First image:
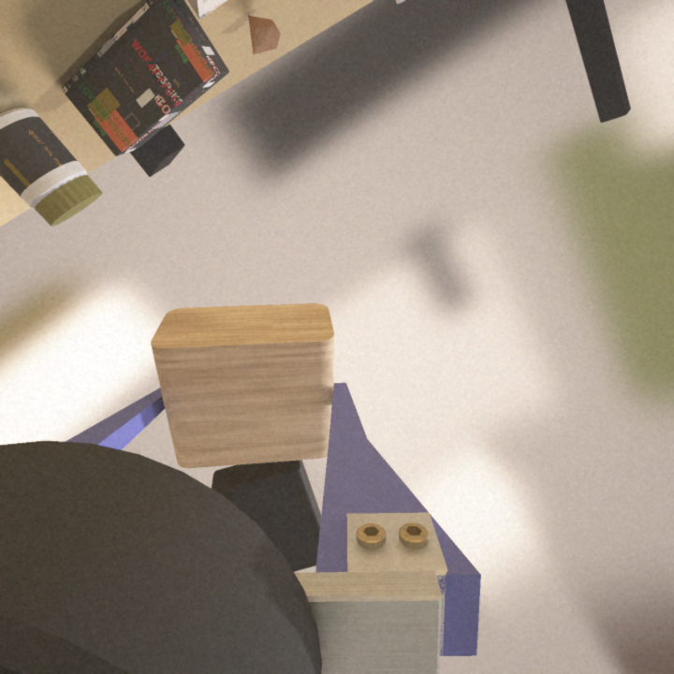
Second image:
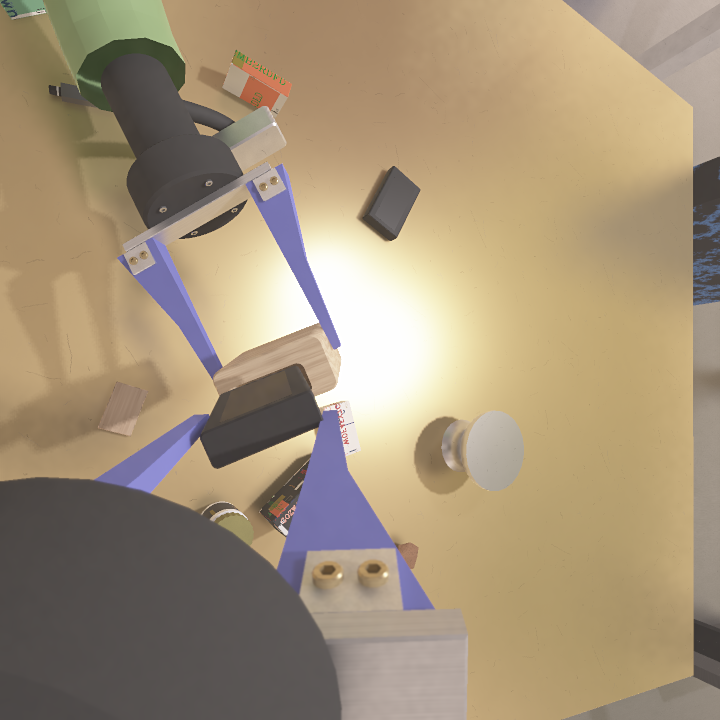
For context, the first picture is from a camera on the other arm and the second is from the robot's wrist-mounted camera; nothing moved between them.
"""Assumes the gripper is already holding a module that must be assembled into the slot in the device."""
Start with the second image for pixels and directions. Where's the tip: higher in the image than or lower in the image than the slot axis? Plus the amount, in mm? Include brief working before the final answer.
Tip at [263, 392], slot at [269, 391]
Gap along the axis ≈ 20.8 mm
Pushed straight in, it lands at [270, 382]
Its miss has a component of 8.5 px up in the image
Scale that way ≈ 1.63 px/mm
Offset = 8.5 / 1.63 = 5.2 mm
Answer: Higher, 5.2 mm

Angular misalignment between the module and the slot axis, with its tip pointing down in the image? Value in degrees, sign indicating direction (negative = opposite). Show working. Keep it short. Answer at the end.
Tip at [263, 392]
50 mm back along its center line: [263, 413]
If it were straight, that would be at [240, 423]
The difference has a component of 8.8 px up in the image
At about 2.16 px/mm, that's 8.8 / 2.16 = 4.1 mm
Its back end leans asin(4.1 / 50) = 5° that way, so its tip points down in the image
Answer: +5

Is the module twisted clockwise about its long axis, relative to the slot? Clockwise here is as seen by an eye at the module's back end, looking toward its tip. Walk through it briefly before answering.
Across its tip, its midline runs from [224, 407] to [301, 377]
Matched to the slot, that would run from [225, 408] to [300, 376]
So it's rolled about 2° clockwise
Answer: Yes

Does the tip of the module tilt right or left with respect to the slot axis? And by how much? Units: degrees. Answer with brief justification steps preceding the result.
Tip at [263, 392]
50 mm back along its center line: [263, 413]
If it were straight, that would be at [240, 423]
The difference has a component of 23.2 px right
At about 2.27 px/mm, that's 23.2 / 2.27 = 10.2 mm
Its back end leans asin(10.2 / 50) = 12° that way, so its tip points left
Answer: Left, 12 degrees

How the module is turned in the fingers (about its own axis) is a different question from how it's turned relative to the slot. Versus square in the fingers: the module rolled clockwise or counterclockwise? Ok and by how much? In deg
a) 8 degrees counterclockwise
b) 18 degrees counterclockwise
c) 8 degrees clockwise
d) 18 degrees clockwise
b

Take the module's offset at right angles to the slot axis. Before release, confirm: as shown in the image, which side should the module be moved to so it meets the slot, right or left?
Left

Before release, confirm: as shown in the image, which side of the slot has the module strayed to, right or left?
Right

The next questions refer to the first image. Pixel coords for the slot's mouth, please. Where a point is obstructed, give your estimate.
[246, 432]

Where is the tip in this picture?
[255, 469]

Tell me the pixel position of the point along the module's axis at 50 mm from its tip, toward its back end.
[282, 531]

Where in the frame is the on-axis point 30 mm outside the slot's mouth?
[251, 476]

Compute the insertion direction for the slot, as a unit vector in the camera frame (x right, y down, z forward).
[0.02, -0.88, -0.47]

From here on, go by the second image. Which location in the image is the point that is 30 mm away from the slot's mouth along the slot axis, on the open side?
[258, 406]

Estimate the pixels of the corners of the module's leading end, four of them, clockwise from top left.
[219, 395], [296, 365], [305, 388], [229, 419]

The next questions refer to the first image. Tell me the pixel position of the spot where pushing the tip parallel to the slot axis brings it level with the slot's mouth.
[252, 437]
